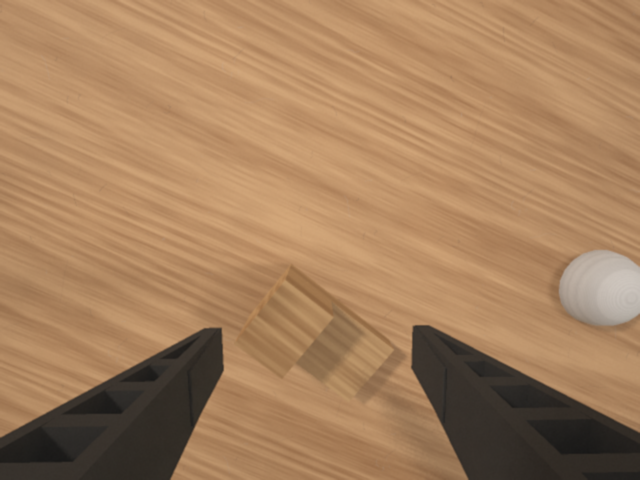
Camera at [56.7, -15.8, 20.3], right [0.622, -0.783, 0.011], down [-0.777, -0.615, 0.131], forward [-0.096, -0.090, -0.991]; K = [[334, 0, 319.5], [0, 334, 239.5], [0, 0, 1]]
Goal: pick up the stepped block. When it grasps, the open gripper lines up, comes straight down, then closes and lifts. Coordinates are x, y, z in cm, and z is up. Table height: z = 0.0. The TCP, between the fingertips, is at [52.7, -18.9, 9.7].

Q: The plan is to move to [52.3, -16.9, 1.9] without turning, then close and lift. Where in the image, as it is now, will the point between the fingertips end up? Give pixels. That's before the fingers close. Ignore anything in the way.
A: [283, 269]

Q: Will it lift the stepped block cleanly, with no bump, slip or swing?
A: No.

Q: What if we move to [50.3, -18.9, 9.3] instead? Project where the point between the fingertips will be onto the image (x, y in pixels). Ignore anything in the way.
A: [274, 394]

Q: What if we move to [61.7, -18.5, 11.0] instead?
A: [513, 113]
